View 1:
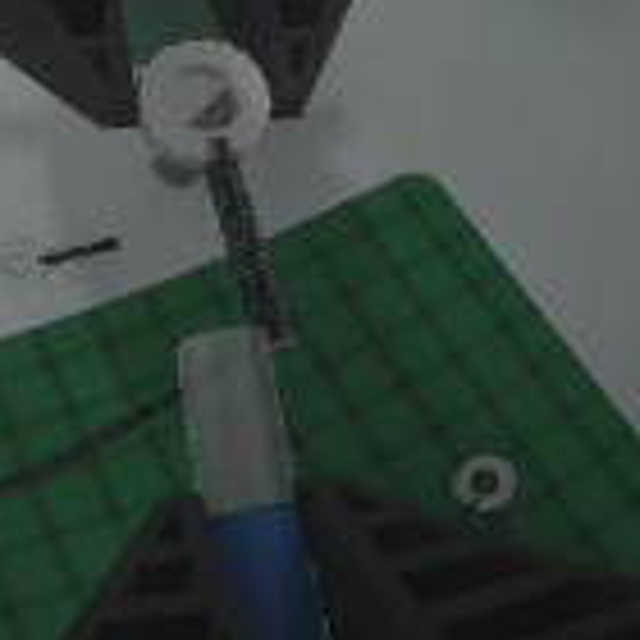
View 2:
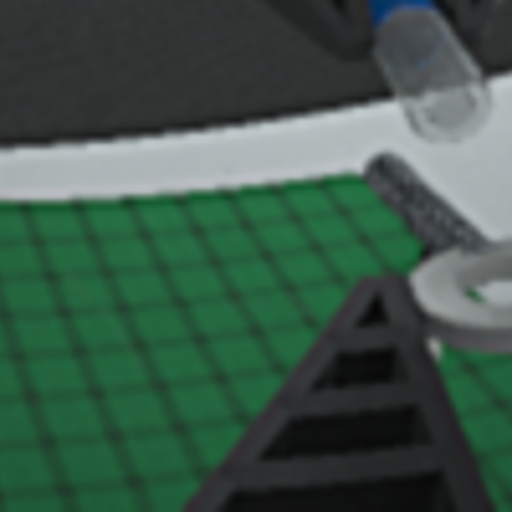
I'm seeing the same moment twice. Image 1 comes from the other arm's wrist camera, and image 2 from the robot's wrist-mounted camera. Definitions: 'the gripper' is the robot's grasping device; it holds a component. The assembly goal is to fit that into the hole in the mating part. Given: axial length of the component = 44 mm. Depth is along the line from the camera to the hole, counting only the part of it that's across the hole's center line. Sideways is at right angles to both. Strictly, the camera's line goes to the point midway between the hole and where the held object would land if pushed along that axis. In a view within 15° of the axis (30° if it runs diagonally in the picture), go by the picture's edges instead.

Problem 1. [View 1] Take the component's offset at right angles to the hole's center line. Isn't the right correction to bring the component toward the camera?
Yes
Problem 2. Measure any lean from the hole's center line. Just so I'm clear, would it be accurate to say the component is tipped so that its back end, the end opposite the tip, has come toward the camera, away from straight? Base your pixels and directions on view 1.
Yes
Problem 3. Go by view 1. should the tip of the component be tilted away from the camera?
no
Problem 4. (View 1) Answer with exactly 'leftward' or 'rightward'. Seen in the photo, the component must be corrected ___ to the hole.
leftward
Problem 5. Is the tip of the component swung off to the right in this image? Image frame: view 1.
Yes.
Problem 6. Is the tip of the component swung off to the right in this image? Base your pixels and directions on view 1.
Yes.
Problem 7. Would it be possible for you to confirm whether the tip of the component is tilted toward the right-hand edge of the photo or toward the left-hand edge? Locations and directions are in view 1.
It is tilted toward the right-hand edge.
